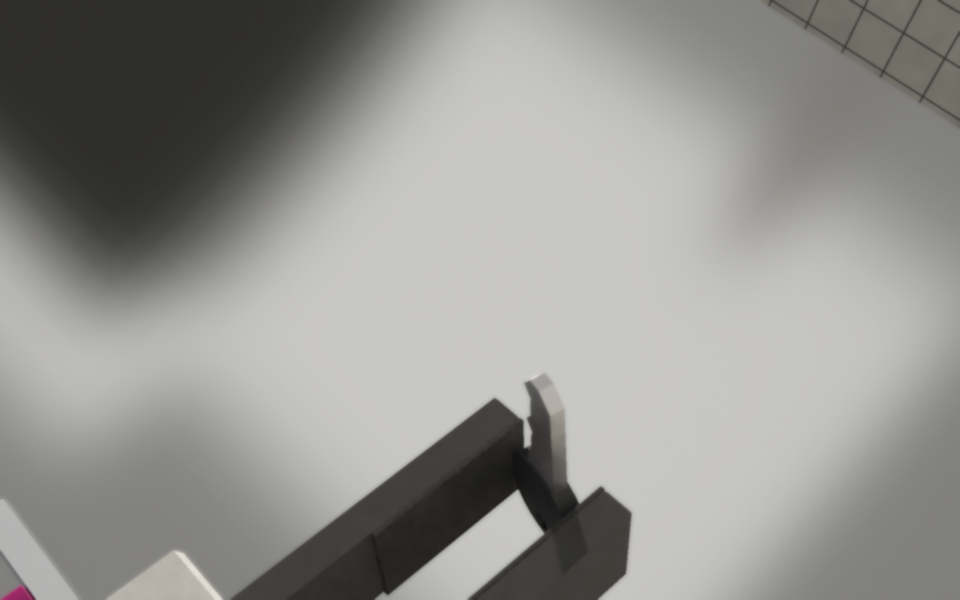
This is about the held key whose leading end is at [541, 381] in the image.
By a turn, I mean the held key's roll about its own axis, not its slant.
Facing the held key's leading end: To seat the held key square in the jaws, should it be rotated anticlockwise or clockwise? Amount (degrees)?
12° anticlockwise
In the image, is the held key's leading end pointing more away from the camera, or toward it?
toward
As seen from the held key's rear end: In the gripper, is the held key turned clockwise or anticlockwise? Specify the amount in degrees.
12° anticlockwise
